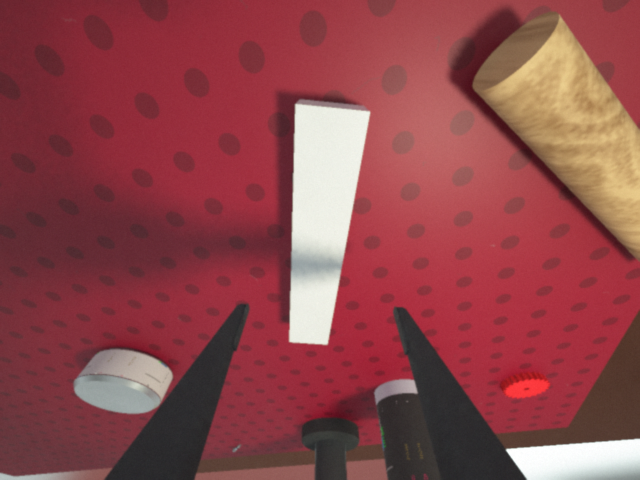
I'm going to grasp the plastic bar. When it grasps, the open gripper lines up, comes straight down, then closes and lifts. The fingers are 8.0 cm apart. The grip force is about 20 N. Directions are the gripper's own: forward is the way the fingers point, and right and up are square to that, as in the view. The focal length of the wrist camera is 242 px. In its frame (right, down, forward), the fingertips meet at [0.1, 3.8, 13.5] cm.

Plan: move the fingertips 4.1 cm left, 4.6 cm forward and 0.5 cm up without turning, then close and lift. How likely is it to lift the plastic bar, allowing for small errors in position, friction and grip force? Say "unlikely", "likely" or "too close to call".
unlikely

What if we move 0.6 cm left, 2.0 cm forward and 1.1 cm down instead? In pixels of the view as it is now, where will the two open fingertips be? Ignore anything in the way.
[250, 292] and [373, 294]

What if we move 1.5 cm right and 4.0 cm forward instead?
[285, 260] and [401, 262]

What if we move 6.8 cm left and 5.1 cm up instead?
[76, 225] and [258, 228]

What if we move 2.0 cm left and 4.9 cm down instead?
[231, 353] and [350, 356]

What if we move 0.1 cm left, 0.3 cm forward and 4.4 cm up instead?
[233, 237] and [407, 240]

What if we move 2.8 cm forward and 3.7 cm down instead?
[267, 309] and [375, 311]

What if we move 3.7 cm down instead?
[258, 344] and [382, 346]
